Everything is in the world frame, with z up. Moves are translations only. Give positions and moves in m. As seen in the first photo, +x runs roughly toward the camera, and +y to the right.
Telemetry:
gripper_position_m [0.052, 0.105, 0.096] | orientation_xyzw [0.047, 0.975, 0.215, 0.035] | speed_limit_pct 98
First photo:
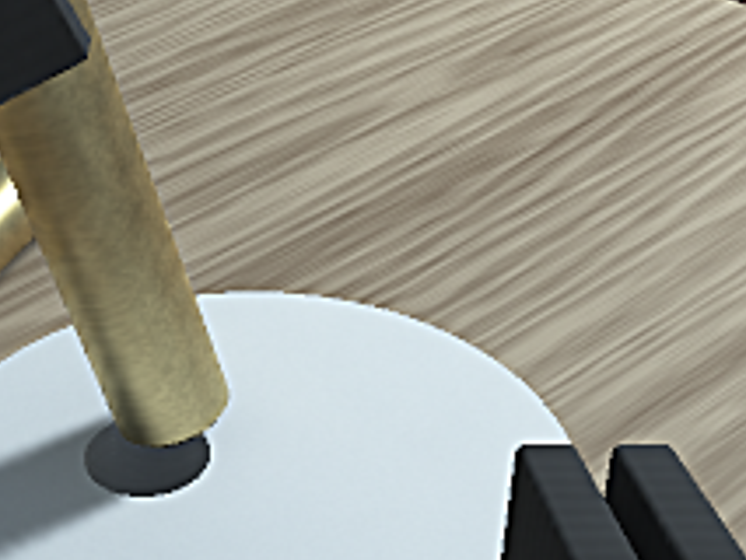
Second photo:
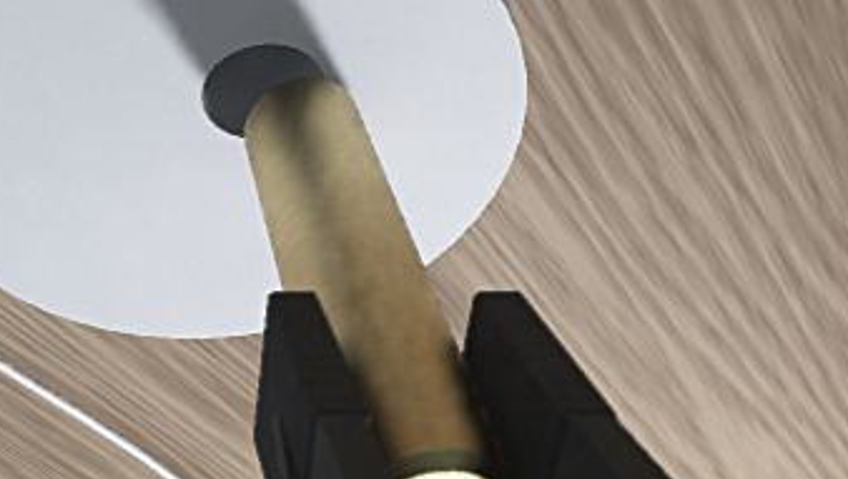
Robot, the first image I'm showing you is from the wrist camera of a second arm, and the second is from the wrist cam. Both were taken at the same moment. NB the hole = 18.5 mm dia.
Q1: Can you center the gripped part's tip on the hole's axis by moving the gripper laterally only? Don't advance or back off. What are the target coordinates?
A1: [0.058, 0.100, 0.096]
